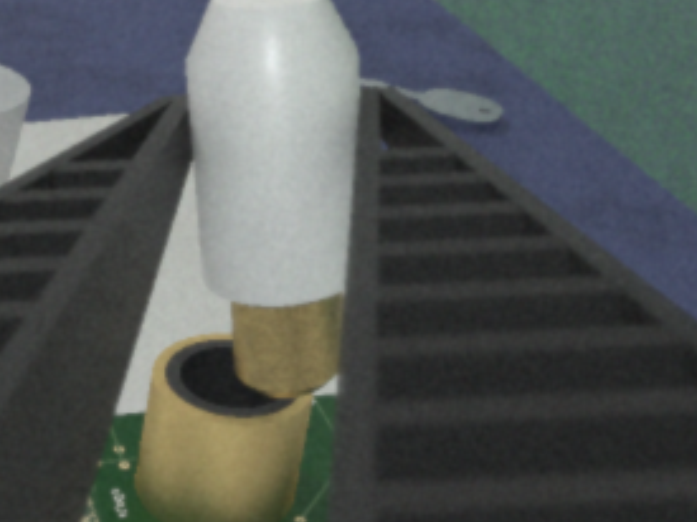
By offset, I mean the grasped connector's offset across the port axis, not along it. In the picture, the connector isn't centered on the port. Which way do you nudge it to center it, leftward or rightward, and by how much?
Leftward, 7 mm
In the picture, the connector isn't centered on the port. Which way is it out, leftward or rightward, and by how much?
Rightward, 7 mm
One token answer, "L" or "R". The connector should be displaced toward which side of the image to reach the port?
L
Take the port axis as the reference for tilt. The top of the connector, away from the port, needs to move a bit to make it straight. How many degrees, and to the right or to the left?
12° to the right
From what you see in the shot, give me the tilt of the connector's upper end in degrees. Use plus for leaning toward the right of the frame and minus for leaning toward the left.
-12°
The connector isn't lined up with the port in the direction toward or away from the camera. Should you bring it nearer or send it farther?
Farther
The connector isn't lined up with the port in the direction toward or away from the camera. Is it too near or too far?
Too near
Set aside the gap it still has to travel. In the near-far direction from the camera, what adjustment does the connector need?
Move it farther from the camera.
